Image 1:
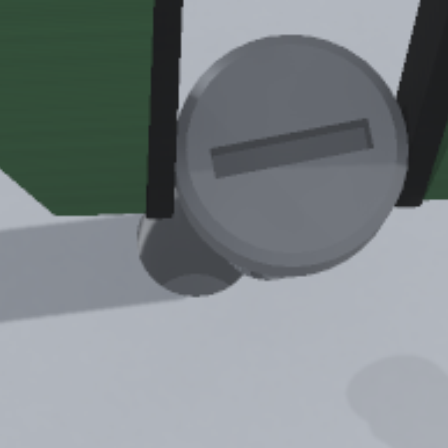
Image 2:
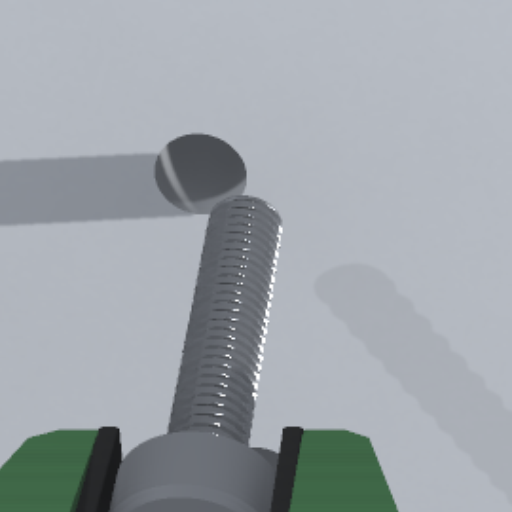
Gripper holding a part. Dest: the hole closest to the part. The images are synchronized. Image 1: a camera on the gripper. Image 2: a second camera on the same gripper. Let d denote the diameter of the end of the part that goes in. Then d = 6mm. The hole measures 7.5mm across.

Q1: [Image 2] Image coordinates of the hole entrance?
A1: [200, 174]
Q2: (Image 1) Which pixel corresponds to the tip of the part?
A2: [266, 233]
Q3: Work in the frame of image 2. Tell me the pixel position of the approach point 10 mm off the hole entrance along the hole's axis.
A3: [181, 237]
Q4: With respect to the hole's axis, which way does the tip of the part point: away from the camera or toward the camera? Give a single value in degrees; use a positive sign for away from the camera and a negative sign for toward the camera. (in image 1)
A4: 11
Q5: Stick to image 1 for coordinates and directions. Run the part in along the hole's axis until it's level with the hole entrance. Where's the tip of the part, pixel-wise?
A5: [264, 257]
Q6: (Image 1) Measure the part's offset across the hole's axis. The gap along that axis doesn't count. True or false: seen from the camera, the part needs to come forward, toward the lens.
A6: False
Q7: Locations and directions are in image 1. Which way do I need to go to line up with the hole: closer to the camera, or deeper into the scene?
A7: Deeper into the scene.
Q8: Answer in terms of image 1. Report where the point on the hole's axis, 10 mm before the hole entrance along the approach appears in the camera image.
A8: [196, 188]
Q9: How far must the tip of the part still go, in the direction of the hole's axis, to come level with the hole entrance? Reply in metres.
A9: 0.0050 m
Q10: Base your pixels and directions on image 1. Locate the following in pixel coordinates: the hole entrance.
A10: [196, 239]
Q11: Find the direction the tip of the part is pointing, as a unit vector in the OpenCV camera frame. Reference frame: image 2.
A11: [0.02, -0.64, 0.77]
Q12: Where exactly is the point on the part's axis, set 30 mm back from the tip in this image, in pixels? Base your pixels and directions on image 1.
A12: [288, 158]
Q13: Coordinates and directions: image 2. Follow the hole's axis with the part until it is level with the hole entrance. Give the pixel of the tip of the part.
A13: [253, 190]
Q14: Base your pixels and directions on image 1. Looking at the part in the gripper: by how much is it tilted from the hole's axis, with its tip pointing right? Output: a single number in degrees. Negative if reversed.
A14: -1
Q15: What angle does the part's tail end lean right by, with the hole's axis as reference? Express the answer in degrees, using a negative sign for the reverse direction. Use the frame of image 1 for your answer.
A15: 1
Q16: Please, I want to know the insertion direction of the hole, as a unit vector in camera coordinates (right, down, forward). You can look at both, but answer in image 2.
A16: [0.02, -0.49, 0.87]
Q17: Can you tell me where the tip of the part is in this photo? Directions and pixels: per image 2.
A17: [245, 221]
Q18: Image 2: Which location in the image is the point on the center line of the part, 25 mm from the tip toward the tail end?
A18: [205, 456]
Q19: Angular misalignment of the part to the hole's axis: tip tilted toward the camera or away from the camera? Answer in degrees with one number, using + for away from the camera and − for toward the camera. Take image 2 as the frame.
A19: -10
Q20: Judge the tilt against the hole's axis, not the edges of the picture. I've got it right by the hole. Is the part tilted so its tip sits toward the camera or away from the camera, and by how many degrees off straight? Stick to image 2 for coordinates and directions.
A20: Tip toward the camera, 10°
